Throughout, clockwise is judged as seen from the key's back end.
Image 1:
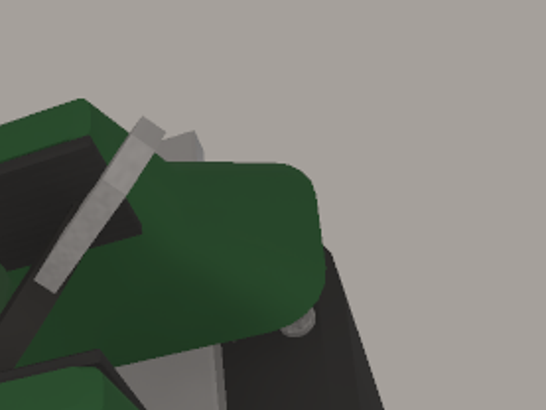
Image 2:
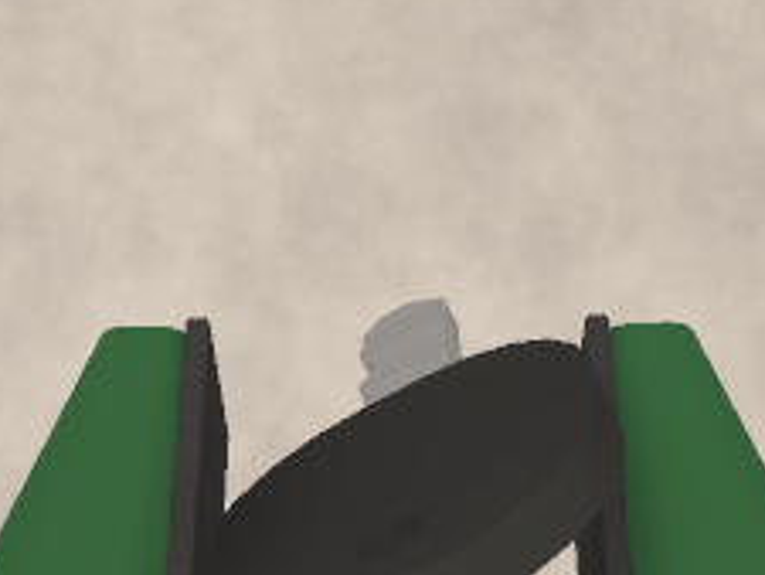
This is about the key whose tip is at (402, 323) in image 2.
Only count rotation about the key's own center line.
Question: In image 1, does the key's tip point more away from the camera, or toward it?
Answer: toward
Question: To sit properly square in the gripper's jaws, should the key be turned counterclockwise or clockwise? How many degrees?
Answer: 27.6° clockwise
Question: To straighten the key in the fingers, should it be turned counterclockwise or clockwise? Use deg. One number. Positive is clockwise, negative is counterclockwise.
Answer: 27.6
